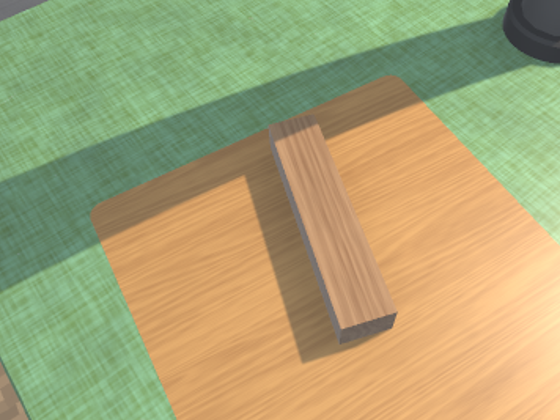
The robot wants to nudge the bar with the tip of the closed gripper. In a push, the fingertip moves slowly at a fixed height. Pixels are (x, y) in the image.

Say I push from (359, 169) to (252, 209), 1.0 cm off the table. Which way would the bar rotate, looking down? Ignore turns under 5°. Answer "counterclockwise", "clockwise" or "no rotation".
counterclockwise
